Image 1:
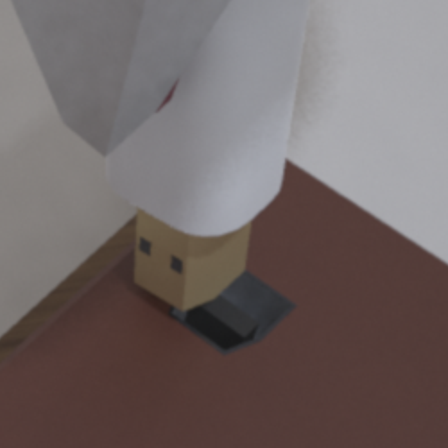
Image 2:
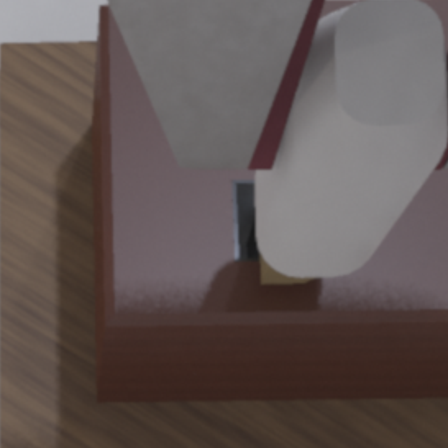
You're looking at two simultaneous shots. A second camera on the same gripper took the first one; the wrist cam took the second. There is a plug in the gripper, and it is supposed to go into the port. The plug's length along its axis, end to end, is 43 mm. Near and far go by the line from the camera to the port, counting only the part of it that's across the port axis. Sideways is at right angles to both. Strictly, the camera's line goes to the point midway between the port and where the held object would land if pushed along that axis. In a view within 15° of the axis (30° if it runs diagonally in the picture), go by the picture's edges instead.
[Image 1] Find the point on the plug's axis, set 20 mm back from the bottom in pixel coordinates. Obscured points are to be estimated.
(197, 106)

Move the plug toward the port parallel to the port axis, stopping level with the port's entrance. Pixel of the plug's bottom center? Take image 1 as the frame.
(179, 289)

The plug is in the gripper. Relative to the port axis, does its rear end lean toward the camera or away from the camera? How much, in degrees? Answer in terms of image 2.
toward, 8.3°

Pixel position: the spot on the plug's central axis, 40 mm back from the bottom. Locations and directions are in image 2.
(381, 78)

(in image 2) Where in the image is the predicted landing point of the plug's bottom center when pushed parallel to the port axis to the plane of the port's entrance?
(290, 256)

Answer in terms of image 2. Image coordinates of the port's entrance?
(274, 220)

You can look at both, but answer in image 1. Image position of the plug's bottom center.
(183, 274)

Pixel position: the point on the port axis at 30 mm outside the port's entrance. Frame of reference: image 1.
(297, 77)

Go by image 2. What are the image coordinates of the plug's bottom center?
(295, 246)

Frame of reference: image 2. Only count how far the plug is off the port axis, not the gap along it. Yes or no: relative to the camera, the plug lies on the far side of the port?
No

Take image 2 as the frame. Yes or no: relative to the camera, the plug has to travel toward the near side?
No

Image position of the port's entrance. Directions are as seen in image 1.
(226, 305)
